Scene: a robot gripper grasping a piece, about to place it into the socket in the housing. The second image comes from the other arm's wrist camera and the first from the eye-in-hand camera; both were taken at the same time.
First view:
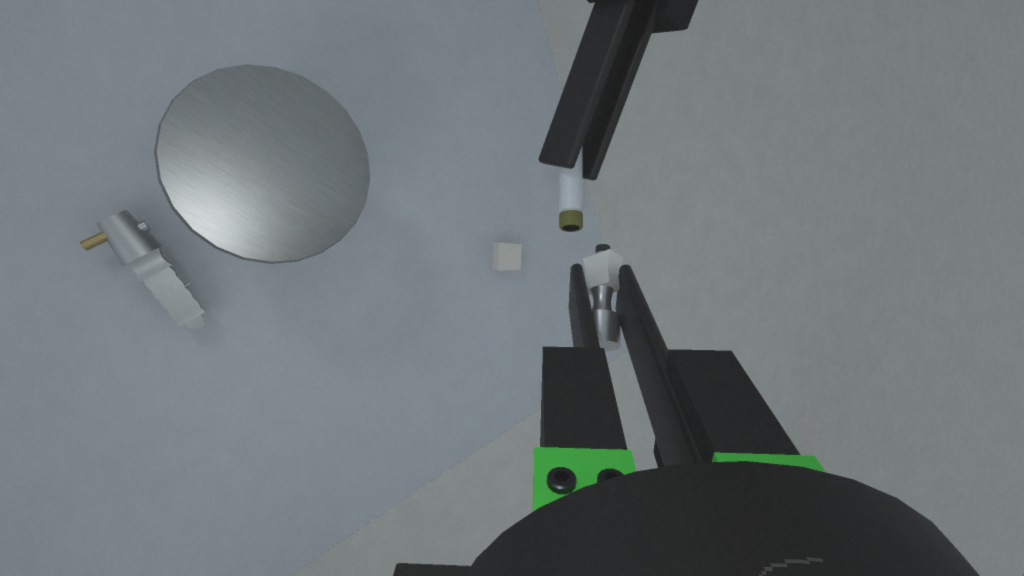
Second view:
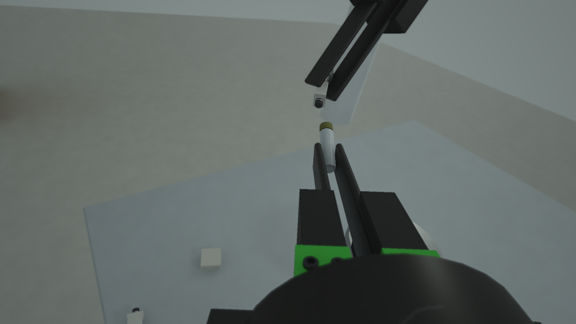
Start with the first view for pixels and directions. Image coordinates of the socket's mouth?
[571, 228]
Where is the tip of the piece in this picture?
[603, 247]
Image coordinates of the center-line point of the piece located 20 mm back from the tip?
[602, 294]
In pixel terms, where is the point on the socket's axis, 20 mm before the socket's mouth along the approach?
[571, 276]
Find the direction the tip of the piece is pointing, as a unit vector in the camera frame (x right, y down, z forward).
[0.09, -0.91, 0.41]
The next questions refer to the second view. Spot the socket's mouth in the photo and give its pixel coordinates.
[325, 125]
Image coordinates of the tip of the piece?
[318, 105]
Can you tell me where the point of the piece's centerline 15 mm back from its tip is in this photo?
[321, 90]
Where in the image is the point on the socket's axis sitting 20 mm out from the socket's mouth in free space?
[324, 106]
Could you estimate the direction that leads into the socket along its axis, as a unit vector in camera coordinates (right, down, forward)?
[-0.03, 0.81, -0.58]
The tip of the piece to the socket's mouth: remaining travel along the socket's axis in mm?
9 mm
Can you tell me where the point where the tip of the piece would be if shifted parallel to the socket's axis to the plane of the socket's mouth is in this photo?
[318, 114]
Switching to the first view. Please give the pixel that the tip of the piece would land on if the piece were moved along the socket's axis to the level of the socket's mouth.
[602, 225]
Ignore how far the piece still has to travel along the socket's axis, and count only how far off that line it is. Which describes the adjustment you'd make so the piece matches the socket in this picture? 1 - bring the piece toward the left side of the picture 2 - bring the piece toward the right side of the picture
1
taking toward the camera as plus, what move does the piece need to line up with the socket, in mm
-2 mm
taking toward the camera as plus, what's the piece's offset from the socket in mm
+2 mm
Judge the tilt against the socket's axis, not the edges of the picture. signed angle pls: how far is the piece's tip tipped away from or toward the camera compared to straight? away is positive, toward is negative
+10°
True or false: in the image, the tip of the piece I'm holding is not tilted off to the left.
True
